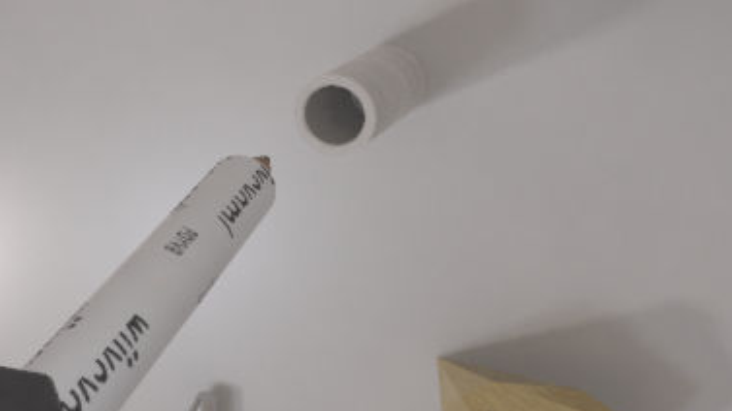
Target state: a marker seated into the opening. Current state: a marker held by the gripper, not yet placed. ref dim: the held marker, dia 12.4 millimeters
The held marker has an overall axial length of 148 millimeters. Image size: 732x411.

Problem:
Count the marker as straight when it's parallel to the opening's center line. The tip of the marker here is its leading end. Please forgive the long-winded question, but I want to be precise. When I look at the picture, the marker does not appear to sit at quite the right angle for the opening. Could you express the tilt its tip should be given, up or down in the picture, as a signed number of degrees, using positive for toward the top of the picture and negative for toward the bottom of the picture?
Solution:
-3°

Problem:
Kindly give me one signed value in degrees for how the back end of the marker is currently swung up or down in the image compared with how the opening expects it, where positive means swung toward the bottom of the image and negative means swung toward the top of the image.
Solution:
+3°

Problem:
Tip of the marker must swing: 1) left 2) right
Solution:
2

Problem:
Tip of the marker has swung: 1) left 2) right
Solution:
1

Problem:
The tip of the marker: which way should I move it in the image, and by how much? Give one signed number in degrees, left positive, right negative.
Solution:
-7°
